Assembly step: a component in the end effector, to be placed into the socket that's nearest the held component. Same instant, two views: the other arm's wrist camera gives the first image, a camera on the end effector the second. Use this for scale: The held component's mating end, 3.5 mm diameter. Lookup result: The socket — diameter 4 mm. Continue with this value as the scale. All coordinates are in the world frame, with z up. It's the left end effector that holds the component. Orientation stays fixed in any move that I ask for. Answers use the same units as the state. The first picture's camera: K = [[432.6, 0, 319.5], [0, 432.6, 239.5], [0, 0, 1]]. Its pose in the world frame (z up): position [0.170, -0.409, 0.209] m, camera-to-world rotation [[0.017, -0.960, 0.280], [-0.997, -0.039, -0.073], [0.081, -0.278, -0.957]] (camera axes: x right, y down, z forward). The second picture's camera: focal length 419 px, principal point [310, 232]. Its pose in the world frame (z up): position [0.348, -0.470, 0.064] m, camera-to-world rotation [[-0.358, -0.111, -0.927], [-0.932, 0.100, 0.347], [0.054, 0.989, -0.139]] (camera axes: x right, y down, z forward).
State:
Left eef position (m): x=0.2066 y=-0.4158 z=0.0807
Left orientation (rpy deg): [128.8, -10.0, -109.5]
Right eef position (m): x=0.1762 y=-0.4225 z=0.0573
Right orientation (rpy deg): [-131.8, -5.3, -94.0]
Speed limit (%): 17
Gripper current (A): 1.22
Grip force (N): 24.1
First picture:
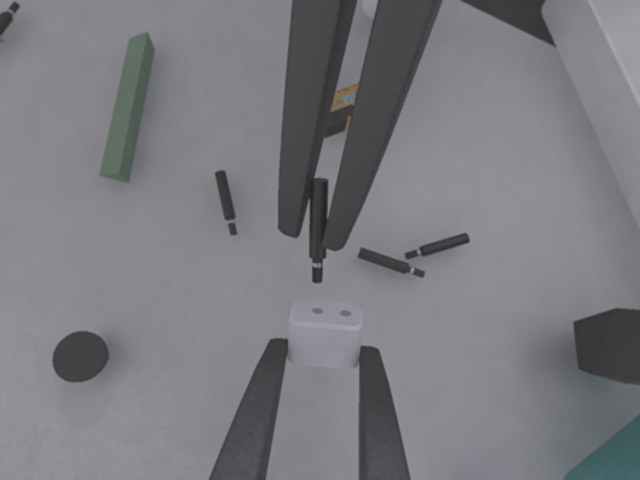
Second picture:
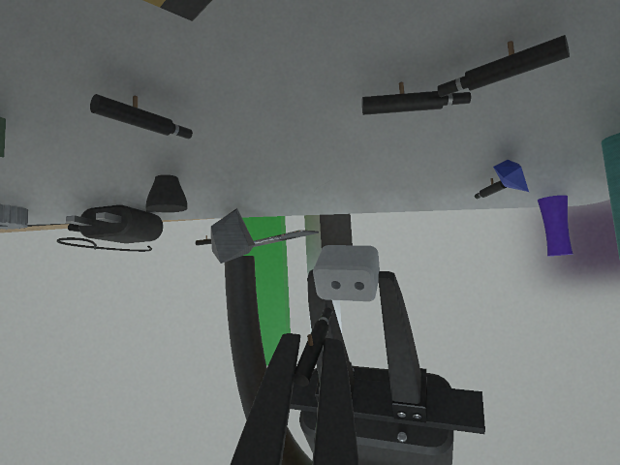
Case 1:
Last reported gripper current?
1.22 A
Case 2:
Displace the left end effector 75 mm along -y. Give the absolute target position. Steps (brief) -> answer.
Now at x=0.2066 y=-0.4158 z=0.0807
Move by x=0.0000 y=-0.0750 z=0.0000
x: 0.2066 + 0.0000 = 0.2066
y: -0.4158 - 0.0750 = -0.4908
z: 0.0807 + 0.0000 = 0.0807
Final answer: x=0.2066 y=-0.4908 z=0.0807
